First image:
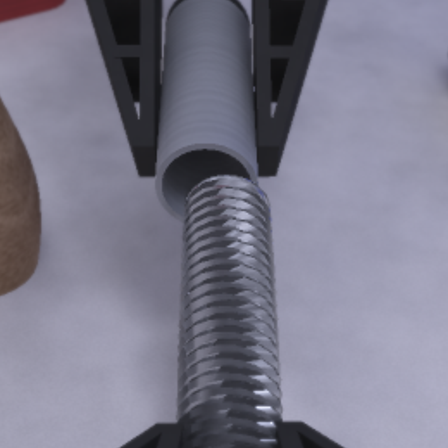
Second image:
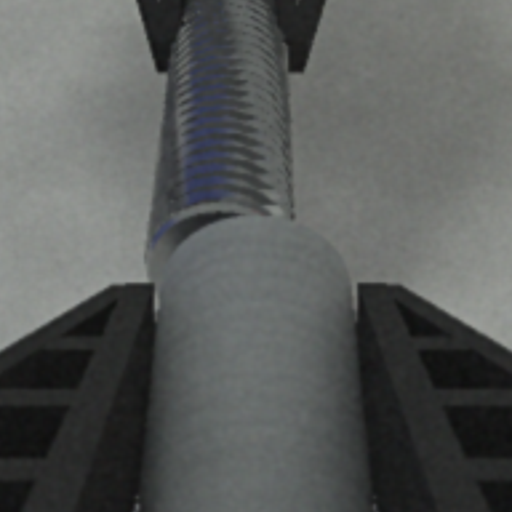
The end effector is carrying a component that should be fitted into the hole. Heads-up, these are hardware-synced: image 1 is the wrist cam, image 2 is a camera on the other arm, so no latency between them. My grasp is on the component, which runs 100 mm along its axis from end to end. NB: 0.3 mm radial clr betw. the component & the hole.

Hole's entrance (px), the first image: (206, 188)
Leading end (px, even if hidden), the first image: (226, 209)
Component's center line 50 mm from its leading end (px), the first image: (229, 388)
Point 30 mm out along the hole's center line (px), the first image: (206, 284)
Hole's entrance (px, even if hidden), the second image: (255, 294)
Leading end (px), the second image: (220, 270)
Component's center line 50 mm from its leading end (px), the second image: (227, 85)
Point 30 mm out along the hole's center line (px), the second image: (255, 166)
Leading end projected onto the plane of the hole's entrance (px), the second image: (219, 300)
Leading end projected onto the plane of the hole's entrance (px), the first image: (226, 190)
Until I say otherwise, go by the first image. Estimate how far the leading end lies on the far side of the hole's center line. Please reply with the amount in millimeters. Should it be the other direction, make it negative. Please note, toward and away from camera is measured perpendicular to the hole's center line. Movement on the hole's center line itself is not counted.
0.8
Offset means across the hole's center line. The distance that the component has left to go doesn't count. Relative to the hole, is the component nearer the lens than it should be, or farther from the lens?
Farther
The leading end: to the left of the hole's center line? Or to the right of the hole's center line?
Right
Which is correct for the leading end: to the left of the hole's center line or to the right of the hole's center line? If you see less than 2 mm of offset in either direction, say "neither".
Right
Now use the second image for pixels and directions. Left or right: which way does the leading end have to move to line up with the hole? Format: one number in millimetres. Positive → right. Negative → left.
4.5
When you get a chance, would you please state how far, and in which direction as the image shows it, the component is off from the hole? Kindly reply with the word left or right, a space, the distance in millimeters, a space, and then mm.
left 4.5 mm
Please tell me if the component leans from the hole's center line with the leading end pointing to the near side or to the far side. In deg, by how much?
0°
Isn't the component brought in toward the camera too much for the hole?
No
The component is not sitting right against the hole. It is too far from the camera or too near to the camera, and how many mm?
Too far from the camera, by 1.0 mm.
